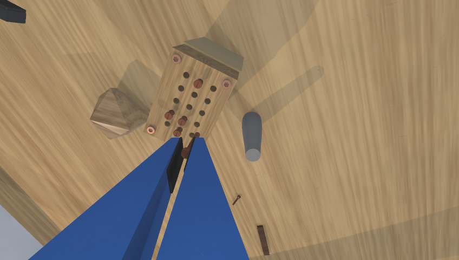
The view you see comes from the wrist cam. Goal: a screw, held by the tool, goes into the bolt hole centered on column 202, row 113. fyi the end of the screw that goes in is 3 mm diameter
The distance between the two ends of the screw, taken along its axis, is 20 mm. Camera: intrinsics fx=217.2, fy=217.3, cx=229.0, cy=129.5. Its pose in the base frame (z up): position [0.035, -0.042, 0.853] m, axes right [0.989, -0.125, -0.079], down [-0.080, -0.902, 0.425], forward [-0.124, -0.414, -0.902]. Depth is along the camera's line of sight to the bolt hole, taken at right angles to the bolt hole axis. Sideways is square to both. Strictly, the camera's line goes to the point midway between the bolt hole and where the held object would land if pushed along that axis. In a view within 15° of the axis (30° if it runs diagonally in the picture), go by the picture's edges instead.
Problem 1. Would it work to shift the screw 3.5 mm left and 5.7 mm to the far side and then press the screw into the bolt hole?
Not yet. Tilt the screw's tail end 4° to the near side, pivoting on its tip. Then make that move, and slide it straight in.

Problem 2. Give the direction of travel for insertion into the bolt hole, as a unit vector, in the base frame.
[0.00, 0.00, -1.00]

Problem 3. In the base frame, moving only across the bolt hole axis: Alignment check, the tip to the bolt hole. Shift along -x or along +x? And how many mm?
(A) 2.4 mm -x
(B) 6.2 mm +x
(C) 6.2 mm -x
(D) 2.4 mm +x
C

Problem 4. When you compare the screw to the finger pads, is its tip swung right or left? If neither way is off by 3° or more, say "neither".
right

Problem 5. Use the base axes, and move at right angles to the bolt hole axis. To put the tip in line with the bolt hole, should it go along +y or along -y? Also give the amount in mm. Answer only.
2.7 mm -y

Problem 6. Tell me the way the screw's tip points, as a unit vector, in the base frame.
[0.06, 0.04, -1.00]

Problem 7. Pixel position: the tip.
(197, 134)

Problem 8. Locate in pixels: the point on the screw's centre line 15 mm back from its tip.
(189, 148)

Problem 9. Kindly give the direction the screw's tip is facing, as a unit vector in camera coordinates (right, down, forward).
[0.13, -0.46, 0.88]

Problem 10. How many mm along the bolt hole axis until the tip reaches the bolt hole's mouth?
41.5 mm

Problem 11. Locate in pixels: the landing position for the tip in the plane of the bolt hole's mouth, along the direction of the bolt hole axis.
(209, 109)

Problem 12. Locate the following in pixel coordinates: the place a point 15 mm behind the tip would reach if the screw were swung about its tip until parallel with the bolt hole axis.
(191, 147)
